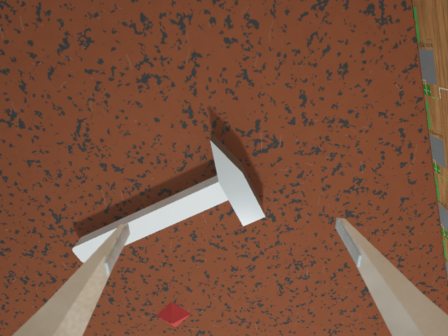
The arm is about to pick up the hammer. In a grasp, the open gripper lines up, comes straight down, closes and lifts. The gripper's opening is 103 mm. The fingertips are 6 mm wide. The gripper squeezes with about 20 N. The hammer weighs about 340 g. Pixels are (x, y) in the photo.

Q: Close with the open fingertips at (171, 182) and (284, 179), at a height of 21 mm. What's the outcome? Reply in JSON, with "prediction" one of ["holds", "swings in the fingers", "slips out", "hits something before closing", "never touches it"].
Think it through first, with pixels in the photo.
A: Way in: clear.
The fingers overlap it by 3 mm from their tips.
Width at the pads: 27 mm
Once gripped, the pads press on it about 10° from head-on.
Weight: about 340 g
Center of mass: (227, 189), 15 mm horizontally from the middle of where it's gripped
The pads can hold that.
Answer: {"prediction": "holds"}
